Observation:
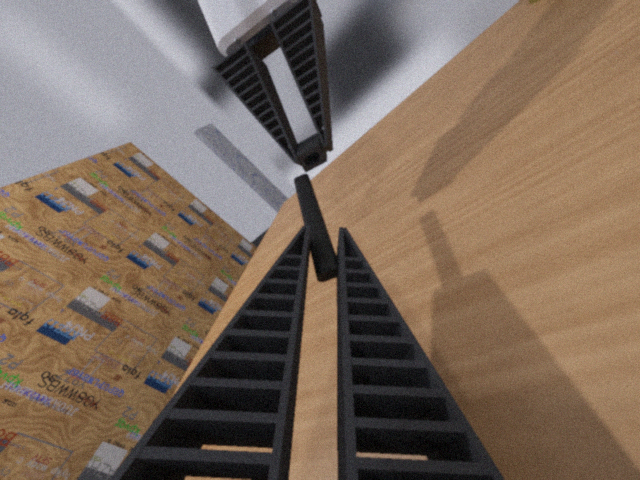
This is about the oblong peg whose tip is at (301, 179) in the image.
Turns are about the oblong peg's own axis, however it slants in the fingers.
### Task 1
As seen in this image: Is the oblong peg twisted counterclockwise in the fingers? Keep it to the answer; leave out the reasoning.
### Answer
yes

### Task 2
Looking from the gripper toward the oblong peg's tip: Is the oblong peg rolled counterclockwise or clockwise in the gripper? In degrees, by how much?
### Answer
counterclockwise, 21.2 degrees

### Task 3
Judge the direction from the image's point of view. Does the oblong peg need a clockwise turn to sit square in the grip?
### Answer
yes
